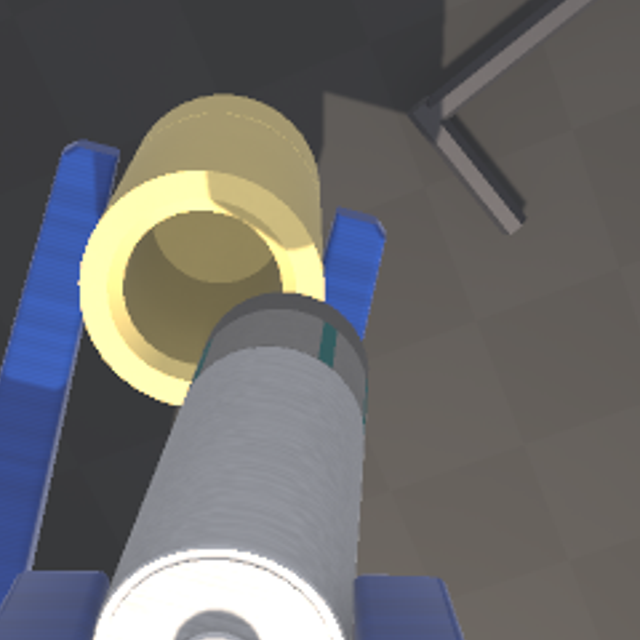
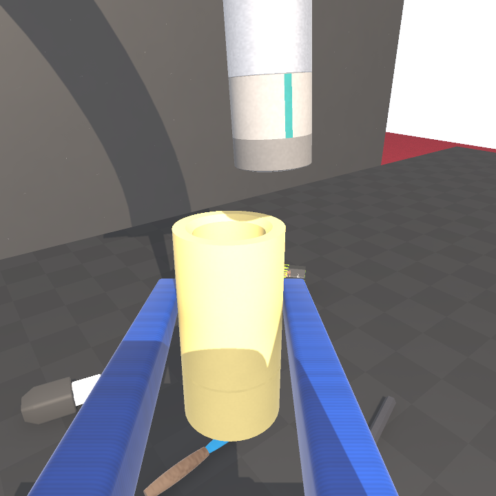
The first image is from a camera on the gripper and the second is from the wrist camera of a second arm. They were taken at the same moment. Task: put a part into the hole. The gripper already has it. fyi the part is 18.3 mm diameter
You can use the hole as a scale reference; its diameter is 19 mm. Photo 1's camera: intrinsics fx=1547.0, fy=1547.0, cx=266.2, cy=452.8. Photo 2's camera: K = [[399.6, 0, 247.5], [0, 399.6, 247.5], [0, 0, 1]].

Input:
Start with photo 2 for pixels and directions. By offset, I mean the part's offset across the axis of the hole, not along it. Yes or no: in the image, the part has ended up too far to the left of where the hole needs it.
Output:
No

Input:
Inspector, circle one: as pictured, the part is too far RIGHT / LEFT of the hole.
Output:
Right

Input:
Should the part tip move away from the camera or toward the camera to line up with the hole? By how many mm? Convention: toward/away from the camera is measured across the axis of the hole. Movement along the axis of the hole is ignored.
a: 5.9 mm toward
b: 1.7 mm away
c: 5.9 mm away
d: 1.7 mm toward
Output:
b

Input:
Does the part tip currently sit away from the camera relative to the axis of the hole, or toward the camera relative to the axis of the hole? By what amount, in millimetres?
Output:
Toward, 1.7 mm

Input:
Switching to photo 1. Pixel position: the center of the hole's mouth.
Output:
(201, 292)

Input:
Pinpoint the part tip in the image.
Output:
(284, 371)

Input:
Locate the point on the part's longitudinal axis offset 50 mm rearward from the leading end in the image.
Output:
(239, 572)

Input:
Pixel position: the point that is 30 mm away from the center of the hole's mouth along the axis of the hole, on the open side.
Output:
(183, 374)

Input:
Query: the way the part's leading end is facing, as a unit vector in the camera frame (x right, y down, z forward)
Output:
[0.08, -0.37, 0.93]

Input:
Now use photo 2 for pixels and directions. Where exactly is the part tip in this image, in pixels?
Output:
(272, 164)

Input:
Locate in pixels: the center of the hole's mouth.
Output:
(229, 225)

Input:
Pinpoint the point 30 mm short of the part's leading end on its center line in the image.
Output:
(268, 21)

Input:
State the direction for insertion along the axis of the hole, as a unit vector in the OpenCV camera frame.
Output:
[0.00, 0.93, 0.36]

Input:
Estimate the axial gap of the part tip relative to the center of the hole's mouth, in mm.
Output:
15.8 mm

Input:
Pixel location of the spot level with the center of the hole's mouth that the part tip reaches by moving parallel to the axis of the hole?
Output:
(271, 228)

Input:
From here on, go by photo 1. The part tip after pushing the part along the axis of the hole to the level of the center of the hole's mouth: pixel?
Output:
(286, 329)

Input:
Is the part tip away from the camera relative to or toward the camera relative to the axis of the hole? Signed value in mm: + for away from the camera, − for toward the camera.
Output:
3.1

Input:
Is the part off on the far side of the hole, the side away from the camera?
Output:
Yes

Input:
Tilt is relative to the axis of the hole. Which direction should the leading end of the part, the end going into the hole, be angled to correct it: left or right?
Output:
left

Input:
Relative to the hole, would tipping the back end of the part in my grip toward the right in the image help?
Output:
Yes
